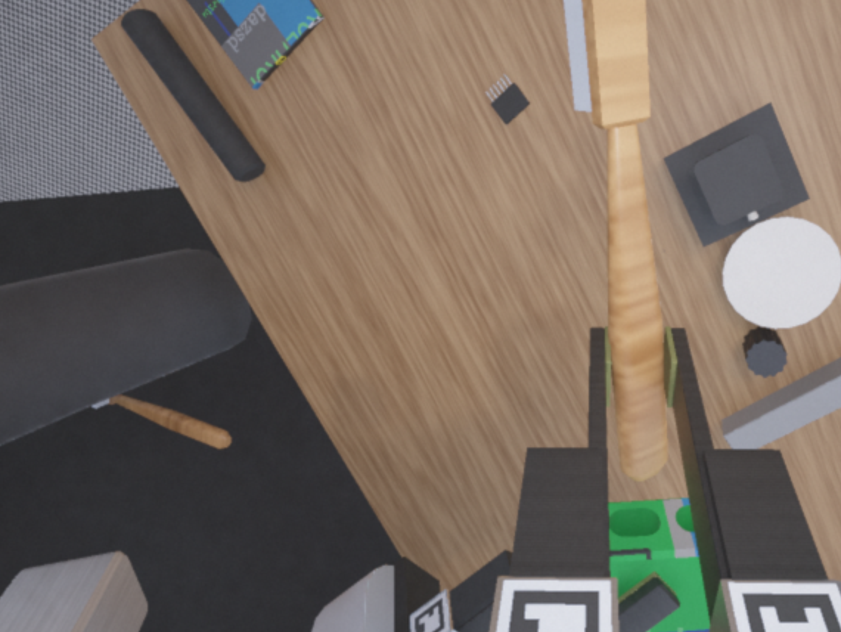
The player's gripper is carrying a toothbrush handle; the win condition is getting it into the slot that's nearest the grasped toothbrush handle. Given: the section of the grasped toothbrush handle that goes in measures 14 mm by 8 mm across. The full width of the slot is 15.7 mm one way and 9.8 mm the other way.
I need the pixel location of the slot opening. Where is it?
(634, 522)
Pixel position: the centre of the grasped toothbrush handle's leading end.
(644, 472)
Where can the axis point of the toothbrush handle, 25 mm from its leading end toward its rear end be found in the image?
(639, 398)
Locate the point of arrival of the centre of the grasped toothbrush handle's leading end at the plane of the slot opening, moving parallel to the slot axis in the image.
(640, 522)
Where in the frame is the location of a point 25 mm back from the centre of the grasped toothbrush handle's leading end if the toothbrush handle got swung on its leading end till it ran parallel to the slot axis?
(651, 404)
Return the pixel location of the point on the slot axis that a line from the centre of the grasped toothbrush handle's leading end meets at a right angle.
(638, 472)
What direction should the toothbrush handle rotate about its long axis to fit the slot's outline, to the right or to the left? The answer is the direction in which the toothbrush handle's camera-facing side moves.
Left
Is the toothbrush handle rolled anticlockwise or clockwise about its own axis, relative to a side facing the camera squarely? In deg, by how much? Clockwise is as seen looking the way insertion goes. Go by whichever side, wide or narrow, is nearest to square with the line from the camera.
31° anticlockwise
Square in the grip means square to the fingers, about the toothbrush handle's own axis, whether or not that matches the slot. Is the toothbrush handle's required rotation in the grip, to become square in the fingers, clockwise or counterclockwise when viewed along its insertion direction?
Clockwise
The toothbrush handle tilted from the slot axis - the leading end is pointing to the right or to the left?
Right
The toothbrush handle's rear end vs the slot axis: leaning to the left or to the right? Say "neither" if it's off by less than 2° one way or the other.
Left
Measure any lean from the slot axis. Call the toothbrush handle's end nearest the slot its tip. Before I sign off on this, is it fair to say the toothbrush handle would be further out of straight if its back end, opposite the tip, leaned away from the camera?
Yes
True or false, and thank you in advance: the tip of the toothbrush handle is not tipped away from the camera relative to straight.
True
